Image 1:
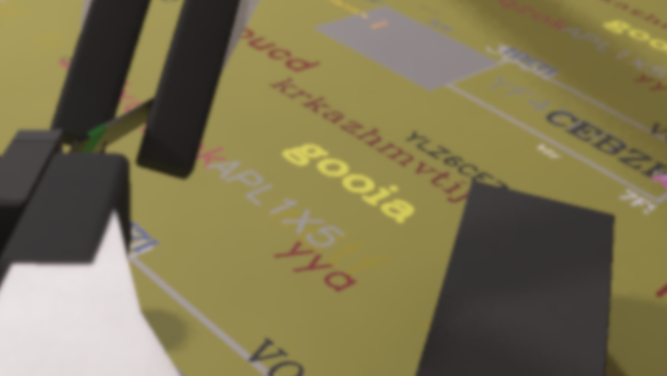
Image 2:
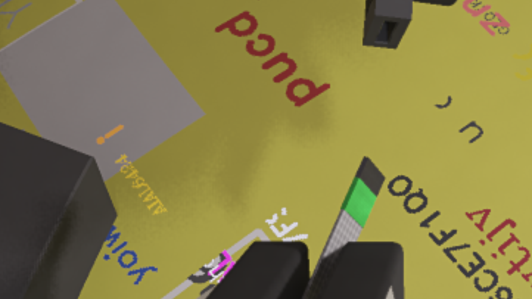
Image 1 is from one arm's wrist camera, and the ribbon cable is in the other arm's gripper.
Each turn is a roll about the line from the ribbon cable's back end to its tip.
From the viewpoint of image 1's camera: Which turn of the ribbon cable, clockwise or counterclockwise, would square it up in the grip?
Counterclockwise

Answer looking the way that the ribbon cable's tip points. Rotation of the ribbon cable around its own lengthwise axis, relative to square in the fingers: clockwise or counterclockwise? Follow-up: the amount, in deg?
16° counterclockwise

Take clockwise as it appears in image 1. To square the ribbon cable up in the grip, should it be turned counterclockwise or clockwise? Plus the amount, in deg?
16° counterclockwise

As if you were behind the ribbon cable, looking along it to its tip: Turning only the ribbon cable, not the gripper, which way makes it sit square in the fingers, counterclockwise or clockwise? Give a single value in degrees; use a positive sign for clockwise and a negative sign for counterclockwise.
+16
